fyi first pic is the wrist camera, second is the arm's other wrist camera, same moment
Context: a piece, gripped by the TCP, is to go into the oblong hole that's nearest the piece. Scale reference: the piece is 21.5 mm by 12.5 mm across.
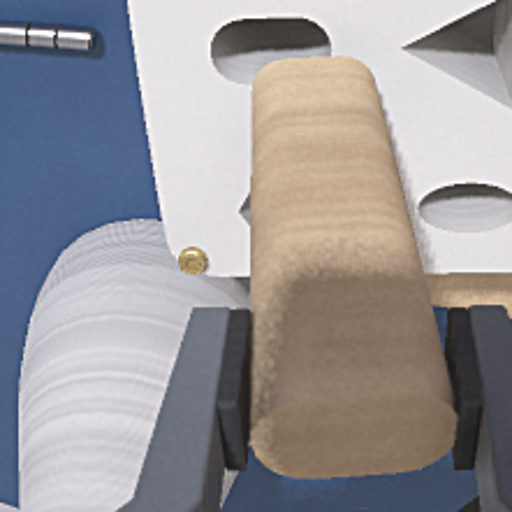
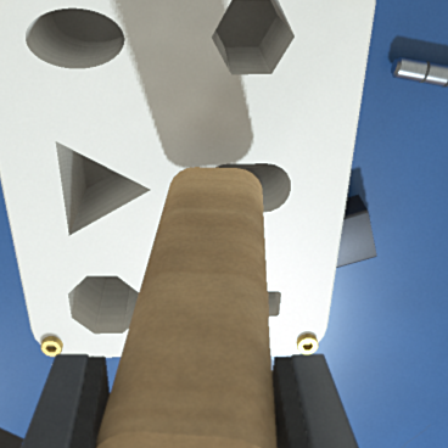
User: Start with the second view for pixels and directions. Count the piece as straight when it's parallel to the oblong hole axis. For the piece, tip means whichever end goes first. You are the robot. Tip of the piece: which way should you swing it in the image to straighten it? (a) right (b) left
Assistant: b
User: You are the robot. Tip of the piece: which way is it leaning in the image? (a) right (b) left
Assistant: a
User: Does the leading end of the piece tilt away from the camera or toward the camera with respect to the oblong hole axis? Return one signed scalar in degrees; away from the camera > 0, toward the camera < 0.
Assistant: 1
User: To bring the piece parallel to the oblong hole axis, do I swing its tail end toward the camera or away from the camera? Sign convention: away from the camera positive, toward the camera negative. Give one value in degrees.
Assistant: 1
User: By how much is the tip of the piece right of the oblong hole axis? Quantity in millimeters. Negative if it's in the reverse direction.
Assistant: -7.4
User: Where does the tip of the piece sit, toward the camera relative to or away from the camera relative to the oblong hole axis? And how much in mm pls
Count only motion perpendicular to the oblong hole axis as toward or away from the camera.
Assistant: Toward, 4.6 mm
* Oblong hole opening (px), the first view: x=270, y=51
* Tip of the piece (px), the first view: x=314, y=90
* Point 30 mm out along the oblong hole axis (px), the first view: x=256, y=129
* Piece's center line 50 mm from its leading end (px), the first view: x=335, y=266
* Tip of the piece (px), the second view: x=215, y=193
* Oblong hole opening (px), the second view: x=246, y=188
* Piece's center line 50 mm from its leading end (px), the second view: x=200, y=324
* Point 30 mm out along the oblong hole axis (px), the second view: x=258, y=249
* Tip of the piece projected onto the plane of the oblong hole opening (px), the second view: x=213, y=176
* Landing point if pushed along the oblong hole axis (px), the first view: x=315, y=66
